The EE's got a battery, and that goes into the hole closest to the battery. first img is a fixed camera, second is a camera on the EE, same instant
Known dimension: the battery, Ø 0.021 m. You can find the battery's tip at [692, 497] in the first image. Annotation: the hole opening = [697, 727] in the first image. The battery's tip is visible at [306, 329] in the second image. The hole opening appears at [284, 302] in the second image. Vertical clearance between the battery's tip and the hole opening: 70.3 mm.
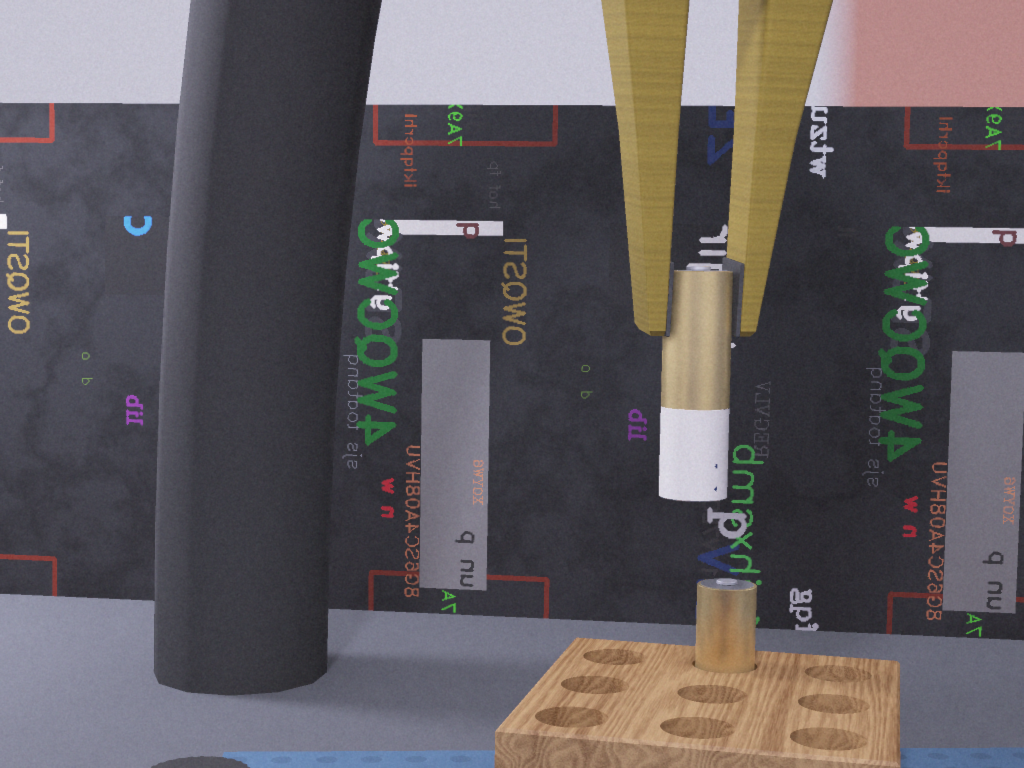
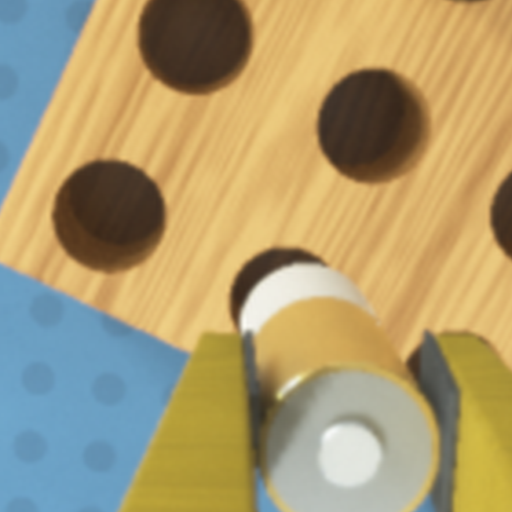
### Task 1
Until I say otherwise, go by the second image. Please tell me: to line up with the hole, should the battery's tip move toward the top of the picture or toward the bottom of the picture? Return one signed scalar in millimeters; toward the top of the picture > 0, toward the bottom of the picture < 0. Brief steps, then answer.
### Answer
Tip at [306, 329], hole at [284, 302]
Gap along the axis ≈ 70.3 mm
Pushed straight in, it lands at [282, 260]
Its miss has a component of 41.3 px toward the top of the picture
Scale that way ≈ 4.85 px/mm
Offset = 41.3 / 4.85 = 8.5 mm
So: -8.5
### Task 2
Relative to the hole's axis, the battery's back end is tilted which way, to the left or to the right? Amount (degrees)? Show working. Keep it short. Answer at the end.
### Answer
Tip at [306, 329]
50 mm back along its center line: [334, 408]
If it were straight, that would be at [334, 408]
The difference has a component of 0.0 px to the right
At about 7.9 px/mm, that's 0.0 / 7.9 = 0.0 mm
Its back end leans asin(0.0 / 50) = 0° that way
So: 0 degrees
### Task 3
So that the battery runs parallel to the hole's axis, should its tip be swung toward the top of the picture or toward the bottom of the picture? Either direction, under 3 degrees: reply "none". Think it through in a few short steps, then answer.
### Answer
Tip at [306, 329]
50 mm back along its center line: [334, 408]
If it were straight, that would be at [334, 408]
The difference has a component of 0.0 px toward the top of the picture
At about 7.67 px/mm, that's 0.0 / 7.67 = 0.0 mm
Its back end leans asin(0.0 / 50) = 0° that way
So: none
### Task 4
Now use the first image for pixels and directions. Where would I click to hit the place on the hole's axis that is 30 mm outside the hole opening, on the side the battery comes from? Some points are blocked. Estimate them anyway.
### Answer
[700, 631]
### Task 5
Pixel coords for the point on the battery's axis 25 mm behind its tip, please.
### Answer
[694, 416]
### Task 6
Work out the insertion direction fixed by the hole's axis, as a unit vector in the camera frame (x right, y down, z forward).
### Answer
[-0.02, 1.00, 0.08]
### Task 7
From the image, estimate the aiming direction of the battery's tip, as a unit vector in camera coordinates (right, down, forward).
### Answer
[-0.02, 1.00, 0.08]
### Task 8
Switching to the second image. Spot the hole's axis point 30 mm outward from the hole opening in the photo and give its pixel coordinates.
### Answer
[293, 331]
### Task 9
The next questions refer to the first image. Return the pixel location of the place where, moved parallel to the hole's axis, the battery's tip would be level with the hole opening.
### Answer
[687, 719]
